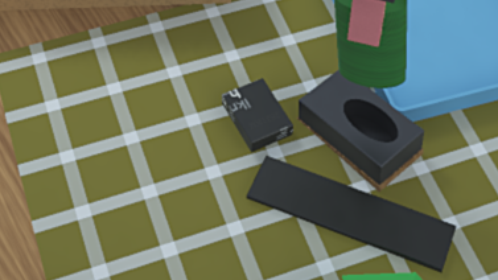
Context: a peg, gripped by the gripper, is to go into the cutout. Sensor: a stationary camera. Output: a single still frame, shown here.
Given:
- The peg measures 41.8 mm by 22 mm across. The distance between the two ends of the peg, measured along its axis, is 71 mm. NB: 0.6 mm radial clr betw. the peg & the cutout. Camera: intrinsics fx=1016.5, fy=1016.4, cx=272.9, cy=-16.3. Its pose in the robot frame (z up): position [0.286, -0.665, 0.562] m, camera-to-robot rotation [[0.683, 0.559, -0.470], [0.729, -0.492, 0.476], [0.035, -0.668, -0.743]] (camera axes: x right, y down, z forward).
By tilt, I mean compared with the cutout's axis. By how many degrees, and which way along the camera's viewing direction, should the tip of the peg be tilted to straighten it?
4° toward the camera

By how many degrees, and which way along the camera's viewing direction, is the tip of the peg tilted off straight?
4° away from the camera

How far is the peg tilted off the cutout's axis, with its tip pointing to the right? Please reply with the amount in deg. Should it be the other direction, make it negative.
4

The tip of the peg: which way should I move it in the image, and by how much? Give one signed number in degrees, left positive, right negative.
4°

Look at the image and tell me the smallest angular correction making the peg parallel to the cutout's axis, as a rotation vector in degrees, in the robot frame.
[-5, 0, 0]

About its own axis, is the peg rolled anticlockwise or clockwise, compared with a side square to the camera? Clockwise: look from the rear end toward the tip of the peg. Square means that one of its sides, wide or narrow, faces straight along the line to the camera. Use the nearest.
Clockwise

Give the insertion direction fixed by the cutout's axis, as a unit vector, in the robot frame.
[0.07, 0.00, -1.00]

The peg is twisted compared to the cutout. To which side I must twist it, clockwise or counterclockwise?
Clockwise

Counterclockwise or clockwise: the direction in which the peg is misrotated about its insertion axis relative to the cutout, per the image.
counterclockwise

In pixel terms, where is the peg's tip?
(372, 72)

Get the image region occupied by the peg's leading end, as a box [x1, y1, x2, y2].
[338, 57, 406, 88]

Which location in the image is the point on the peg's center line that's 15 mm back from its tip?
(371, 57)

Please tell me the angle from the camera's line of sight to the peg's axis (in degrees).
36

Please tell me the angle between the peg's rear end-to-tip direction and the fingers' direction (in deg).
10

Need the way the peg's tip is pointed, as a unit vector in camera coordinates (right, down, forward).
[0.09, 0.66, 0.75]

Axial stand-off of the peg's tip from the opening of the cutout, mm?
45.4 mm

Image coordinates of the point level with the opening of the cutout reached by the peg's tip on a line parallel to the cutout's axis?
(368, 118)
